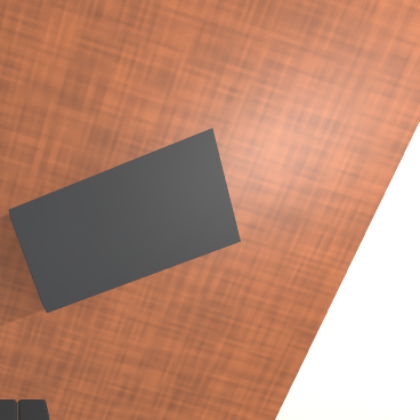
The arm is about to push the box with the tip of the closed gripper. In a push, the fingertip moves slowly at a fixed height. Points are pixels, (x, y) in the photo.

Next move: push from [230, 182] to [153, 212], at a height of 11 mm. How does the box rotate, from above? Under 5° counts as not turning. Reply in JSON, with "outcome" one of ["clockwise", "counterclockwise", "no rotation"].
{"outcome": "no rotation"}

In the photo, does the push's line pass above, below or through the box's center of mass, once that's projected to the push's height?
Through it
